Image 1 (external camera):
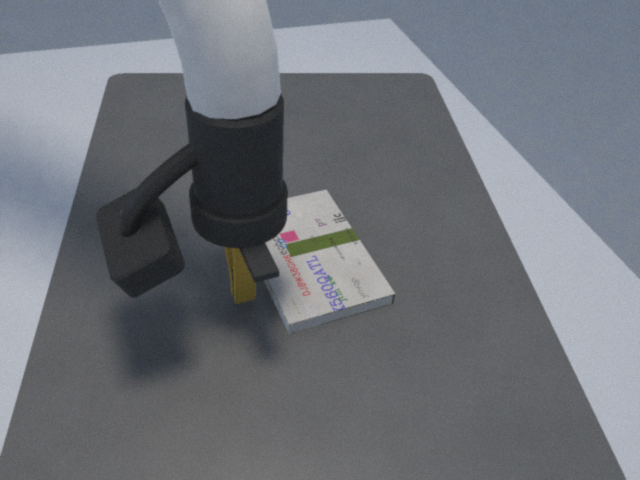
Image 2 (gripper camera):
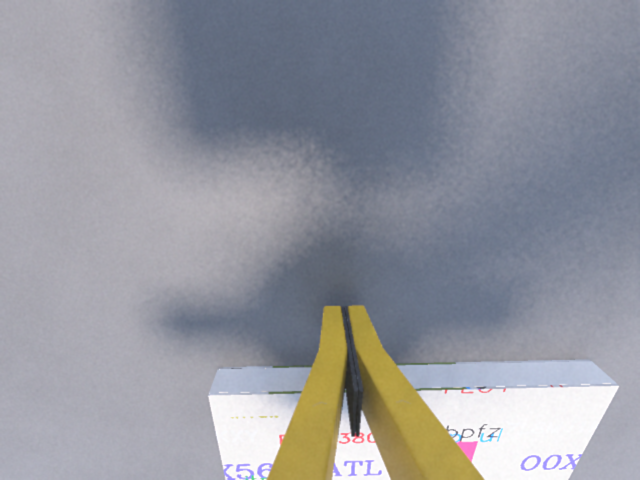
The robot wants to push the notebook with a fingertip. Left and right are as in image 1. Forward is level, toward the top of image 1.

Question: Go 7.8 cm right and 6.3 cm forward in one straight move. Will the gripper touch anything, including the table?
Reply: Yes
